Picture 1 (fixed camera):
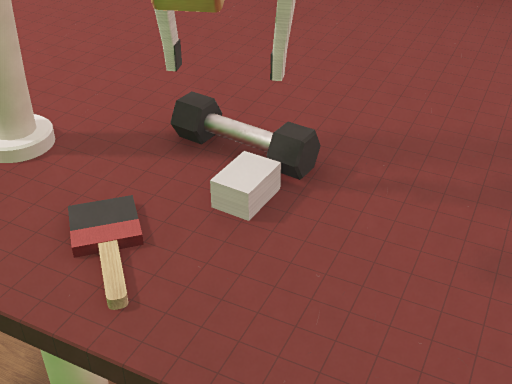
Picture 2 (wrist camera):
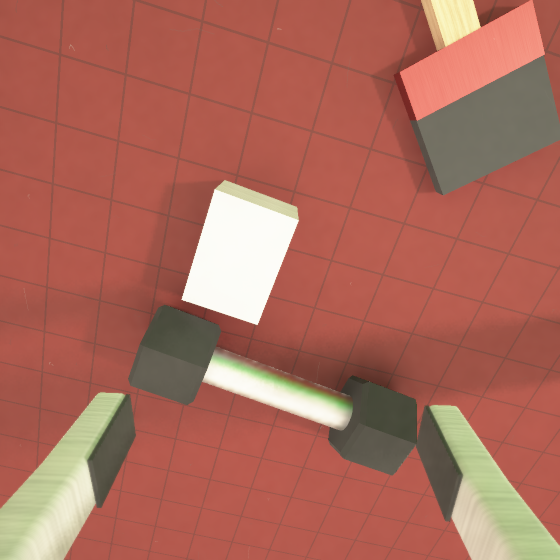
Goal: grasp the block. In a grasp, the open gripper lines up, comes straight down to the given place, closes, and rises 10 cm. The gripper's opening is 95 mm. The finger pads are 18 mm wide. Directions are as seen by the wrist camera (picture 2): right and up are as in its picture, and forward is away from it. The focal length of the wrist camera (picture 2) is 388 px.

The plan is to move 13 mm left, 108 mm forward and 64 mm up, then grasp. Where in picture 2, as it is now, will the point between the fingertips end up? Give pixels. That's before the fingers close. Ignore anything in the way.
(257, 251)

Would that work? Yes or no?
Yes
